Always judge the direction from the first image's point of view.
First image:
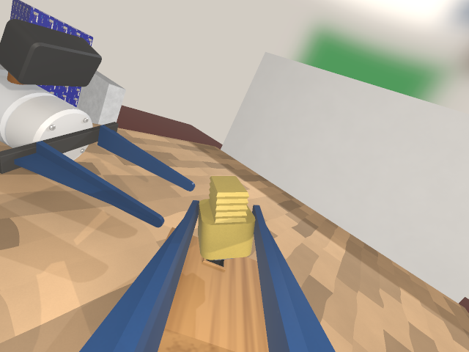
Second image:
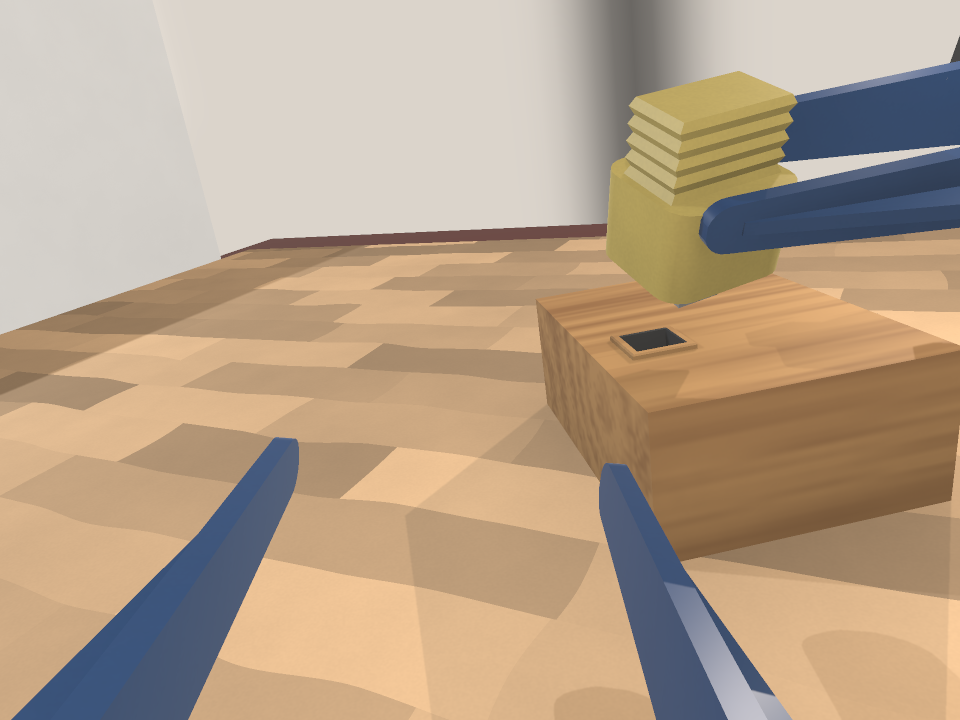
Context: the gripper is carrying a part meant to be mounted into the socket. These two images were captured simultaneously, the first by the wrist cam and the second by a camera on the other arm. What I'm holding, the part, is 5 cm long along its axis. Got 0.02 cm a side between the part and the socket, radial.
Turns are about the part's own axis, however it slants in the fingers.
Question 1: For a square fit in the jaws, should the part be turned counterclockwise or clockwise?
Clockwise

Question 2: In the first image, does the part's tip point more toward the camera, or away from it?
Away

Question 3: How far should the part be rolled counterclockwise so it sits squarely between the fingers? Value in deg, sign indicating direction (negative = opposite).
-13
